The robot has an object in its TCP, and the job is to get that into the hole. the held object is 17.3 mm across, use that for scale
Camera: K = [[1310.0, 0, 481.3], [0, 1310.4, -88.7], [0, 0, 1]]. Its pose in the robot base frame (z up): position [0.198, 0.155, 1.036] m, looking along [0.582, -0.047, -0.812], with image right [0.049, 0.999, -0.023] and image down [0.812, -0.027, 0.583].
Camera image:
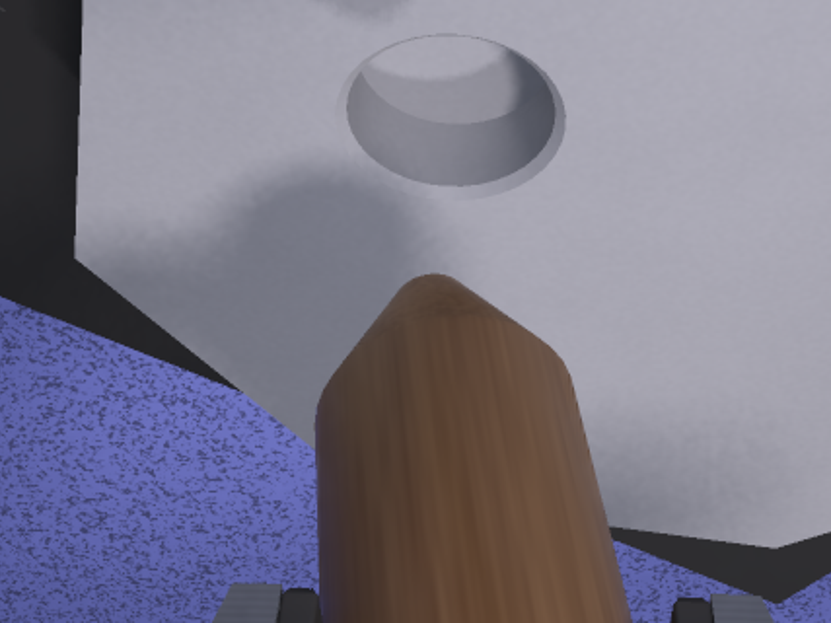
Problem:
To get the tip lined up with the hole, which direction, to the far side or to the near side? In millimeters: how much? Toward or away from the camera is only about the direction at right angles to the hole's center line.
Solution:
near side, 1 mm

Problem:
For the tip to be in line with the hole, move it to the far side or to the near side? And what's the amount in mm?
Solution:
near side, 1 mm

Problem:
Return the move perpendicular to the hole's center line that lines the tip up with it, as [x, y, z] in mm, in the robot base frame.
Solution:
[-0.4, 0.7, 0.0]

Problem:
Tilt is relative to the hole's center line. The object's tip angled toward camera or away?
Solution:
away

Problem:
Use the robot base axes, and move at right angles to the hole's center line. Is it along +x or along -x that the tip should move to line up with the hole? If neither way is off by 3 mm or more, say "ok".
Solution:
ok

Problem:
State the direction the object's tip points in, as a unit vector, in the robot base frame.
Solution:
[0.13, -0.16, -0.98]

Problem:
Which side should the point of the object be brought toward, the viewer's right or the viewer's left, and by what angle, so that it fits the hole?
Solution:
The viewer's right, 8°

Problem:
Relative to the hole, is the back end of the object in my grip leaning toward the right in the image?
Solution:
Yes

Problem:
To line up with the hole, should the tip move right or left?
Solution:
right

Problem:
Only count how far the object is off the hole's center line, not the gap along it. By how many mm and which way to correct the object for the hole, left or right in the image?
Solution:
1 mm right

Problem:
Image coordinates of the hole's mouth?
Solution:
x=450, y=121

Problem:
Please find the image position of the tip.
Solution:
x=430, y=302

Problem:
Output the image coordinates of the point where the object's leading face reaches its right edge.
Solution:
x=467, y=300

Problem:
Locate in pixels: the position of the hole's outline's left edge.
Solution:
x=345, y=115

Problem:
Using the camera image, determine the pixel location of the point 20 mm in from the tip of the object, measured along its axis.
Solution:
x=464, y=543

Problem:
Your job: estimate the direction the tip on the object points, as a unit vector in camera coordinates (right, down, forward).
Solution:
[-0.13, -0.46, 0.88]

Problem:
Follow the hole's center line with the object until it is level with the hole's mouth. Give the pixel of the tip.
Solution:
x=442, y=125

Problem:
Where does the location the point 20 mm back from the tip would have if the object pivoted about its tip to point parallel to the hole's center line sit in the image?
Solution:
x=412, y=574
